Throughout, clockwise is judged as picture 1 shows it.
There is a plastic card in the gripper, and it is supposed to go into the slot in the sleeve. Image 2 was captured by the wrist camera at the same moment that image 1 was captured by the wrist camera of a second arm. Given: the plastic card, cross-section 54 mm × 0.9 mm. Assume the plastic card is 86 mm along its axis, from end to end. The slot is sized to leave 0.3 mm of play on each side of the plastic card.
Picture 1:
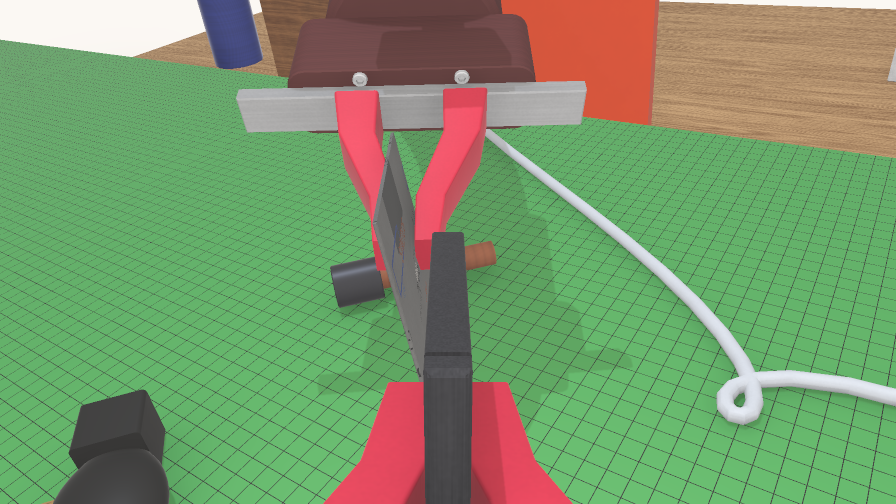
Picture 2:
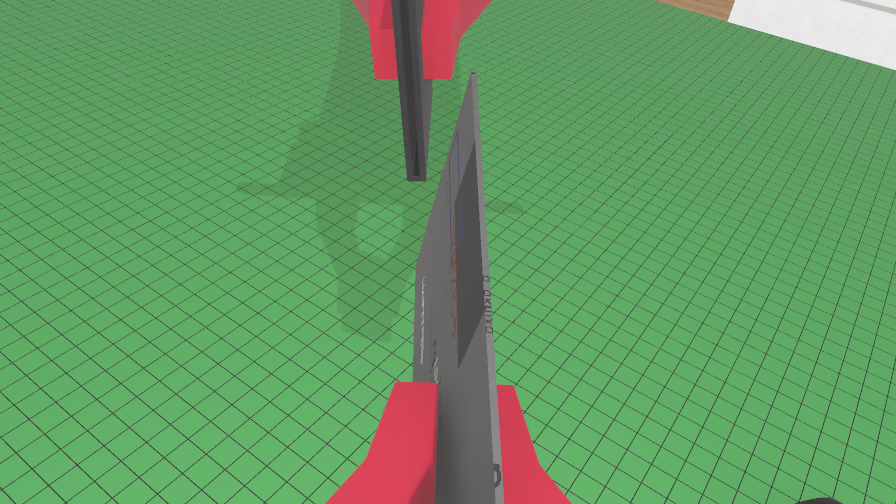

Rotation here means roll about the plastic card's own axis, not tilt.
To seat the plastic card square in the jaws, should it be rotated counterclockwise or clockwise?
Clockwise
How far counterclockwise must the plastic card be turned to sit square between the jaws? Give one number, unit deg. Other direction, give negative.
-12.0
